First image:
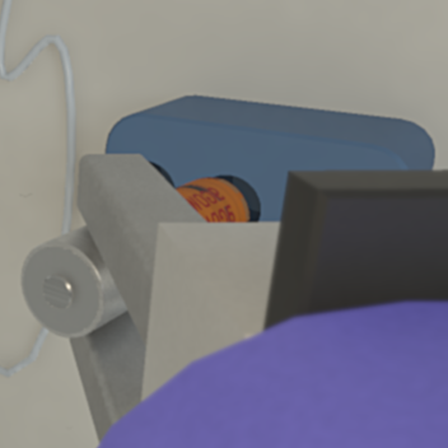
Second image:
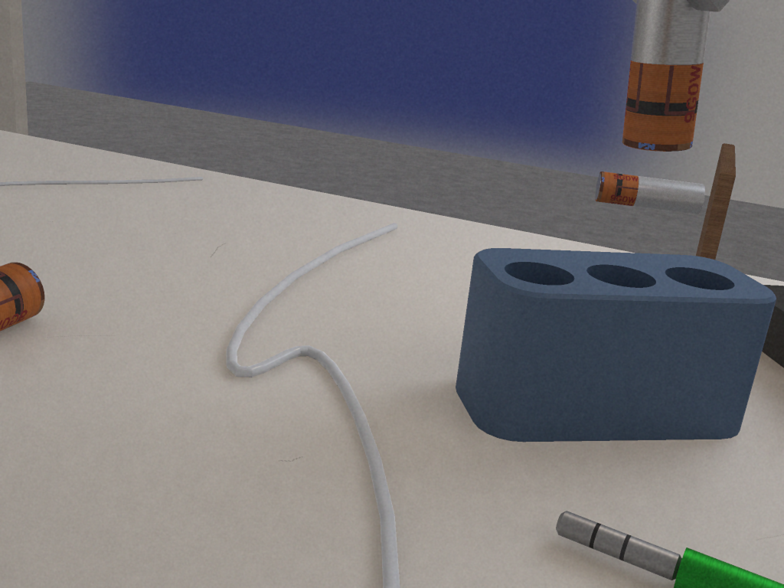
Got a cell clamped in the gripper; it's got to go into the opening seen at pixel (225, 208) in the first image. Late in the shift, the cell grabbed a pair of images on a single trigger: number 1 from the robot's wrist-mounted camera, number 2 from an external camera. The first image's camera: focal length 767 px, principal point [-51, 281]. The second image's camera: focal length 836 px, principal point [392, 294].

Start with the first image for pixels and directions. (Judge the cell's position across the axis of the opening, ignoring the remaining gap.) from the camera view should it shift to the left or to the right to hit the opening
to the left
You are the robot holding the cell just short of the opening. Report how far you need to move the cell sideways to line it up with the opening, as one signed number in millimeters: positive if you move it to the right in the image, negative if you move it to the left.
-8.3 mm
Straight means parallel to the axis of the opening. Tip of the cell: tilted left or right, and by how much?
Right by 5.6°
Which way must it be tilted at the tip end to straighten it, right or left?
left
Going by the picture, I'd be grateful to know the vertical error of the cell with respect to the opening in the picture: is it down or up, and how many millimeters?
Up, 9.4 mm
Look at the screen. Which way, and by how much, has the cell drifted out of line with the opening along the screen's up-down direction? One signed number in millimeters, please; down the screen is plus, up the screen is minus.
-9.4 mm
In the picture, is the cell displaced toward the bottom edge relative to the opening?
No
